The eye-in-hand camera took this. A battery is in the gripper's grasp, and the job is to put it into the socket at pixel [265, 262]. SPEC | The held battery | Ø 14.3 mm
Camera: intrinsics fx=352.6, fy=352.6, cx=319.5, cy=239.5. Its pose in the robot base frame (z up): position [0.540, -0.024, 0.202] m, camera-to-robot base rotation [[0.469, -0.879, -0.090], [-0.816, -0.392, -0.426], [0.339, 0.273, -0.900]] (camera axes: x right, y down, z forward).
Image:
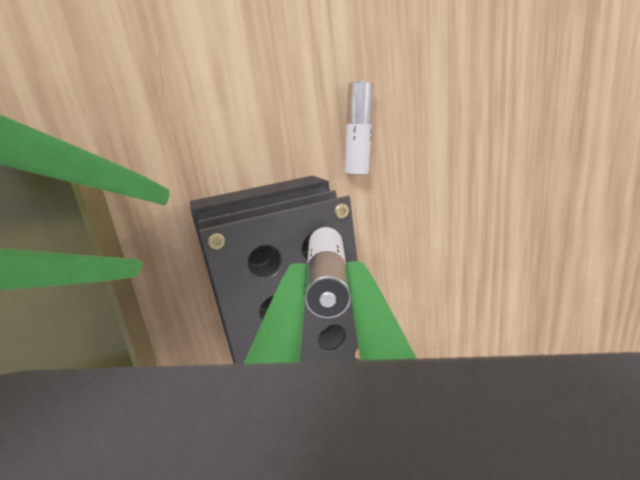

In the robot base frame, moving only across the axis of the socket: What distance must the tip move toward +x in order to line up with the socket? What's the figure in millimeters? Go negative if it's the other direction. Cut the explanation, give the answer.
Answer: -19.5
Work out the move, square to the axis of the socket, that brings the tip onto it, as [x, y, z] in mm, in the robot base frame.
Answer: [-19.5, 18.7, 0.0]
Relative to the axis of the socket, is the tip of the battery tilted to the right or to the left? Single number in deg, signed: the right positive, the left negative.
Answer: 20
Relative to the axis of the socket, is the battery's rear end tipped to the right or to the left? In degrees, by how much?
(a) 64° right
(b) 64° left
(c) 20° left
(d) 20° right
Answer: c
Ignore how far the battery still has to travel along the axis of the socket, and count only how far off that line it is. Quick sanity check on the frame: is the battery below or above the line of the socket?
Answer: Above
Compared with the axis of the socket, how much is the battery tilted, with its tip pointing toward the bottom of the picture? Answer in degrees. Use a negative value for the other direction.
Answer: -2
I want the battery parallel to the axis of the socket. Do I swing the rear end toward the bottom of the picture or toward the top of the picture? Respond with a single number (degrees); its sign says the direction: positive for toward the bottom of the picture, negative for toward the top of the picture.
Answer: -2
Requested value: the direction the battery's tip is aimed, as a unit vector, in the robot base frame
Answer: [0.21, -0.28, -0.94]
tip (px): (325, 242)
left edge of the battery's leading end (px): (309, 242)
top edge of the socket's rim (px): (264, 245)
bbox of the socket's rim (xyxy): [248, 245, 282, 277]
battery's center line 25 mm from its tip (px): (326, 265)
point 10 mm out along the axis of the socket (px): (270, 270)
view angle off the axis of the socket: 23°
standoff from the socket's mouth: 5.5 mm
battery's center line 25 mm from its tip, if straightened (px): (349, 261)
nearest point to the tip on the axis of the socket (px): (268, 266)
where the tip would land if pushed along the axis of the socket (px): (321, 239)
